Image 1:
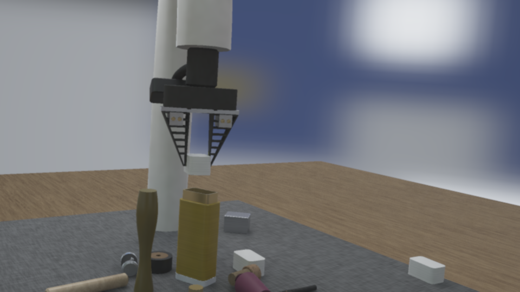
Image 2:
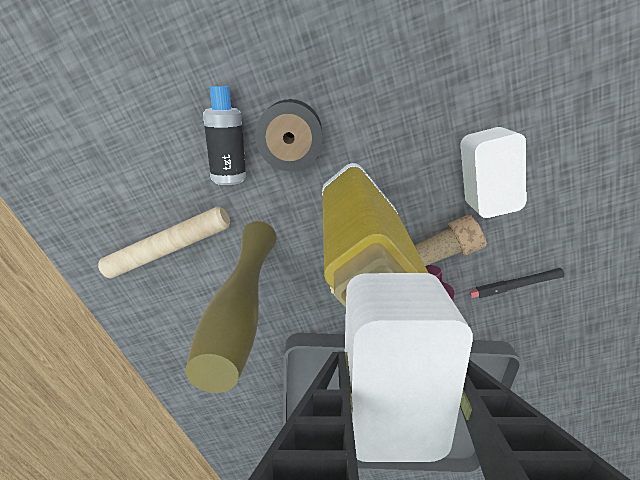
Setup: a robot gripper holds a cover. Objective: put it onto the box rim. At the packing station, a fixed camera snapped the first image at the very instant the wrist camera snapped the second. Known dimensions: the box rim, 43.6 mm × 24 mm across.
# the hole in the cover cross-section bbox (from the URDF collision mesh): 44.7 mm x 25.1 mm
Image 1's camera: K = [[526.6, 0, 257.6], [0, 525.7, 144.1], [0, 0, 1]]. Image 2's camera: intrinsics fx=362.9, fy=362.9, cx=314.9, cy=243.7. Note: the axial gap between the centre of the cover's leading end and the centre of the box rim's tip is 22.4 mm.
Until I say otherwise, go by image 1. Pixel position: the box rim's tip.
[200, 190]
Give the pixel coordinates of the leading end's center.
[196, 173]
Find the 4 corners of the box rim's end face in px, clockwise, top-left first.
[181, 189], [193, 187], [219, 192], [208, 194]
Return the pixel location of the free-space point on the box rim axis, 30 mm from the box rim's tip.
[201, 168]
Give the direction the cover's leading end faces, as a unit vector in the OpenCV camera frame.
[-0.05, 1.00, 0.05]
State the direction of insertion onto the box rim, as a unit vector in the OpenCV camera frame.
[-0.07, 0.99, 0.11]
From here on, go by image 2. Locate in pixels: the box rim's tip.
[391, 311]
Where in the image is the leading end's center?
[389, 339]
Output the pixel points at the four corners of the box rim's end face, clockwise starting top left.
[330, 292], [382, 254], [449, 329], [398, 359]
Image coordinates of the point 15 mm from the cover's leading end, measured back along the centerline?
[399, 373]
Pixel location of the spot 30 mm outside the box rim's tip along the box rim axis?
[408, 371]
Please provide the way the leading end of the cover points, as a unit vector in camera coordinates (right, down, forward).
[0.00, -0.39, 0.92]
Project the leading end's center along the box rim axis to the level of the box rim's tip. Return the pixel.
[378, 298]
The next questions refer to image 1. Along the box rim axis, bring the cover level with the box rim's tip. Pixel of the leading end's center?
[195, 190]
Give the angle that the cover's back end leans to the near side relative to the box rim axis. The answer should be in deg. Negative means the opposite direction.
-3.6
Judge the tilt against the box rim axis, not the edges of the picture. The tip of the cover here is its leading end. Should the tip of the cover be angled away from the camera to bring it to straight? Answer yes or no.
yes
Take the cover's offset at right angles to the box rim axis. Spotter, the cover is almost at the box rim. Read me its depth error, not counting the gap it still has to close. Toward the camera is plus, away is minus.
-4.8 mm
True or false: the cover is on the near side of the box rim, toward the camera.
False
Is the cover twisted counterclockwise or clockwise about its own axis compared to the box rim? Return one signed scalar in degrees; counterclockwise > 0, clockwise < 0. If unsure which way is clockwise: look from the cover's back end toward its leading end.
-40.6
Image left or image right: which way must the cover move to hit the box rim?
Image right
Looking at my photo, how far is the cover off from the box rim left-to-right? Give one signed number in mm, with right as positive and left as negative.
-6.2 mm
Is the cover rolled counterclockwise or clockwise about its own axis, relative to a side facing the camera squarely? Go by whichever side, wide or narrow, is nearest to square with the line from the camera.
Counterclockwise
